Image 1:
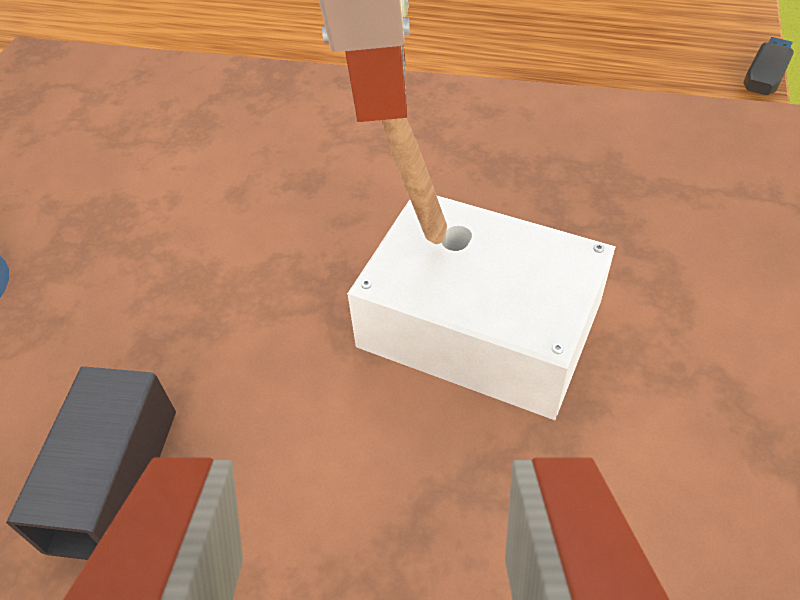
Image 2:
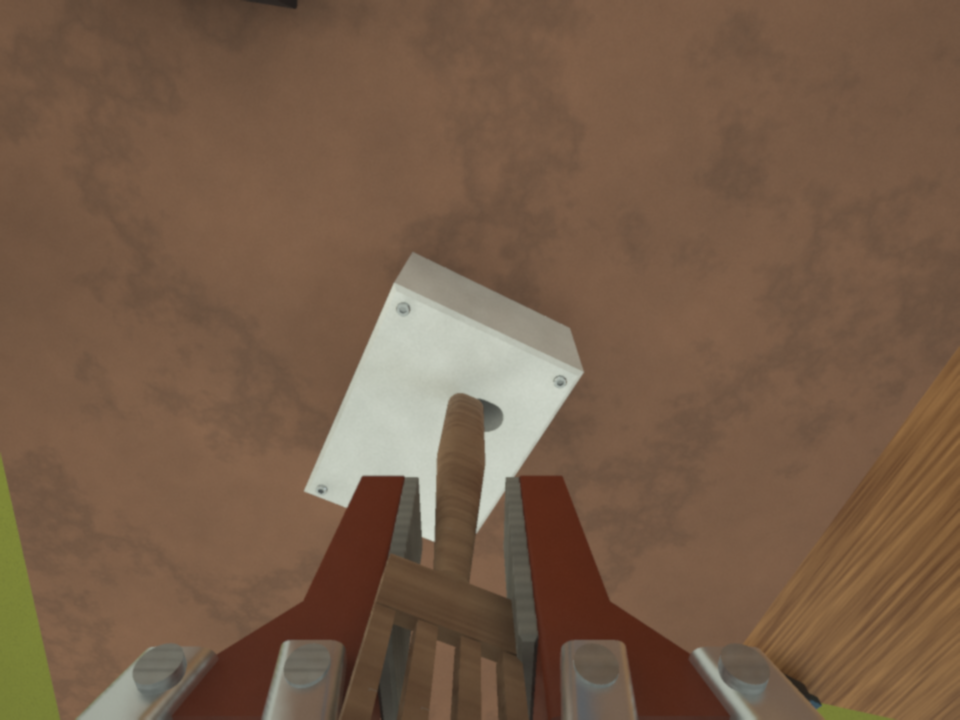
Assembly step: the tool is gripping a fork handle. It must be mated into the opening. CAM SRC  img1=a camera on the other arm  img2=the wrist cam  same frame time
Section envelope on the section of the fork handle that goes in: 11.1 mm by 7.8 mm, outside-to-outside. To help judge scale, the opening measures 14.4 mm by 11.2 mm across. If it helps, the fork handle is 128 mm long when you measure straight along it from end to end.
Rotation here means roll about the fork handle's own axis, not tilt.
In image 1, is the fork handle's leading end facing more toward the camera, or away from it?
Away
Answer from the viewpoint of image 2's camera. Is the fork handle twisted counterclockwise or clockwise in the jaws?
Clockwise
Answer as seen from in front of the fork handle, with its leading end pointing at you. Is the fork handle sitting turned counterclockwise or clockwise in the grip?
Counterclockwise
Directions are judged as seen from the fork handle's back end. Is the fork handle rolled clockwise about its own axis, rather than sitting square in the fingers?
Yes
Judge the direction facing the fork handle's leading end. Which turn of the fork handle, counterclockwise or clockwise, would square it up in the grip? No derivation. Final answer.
Clockwise
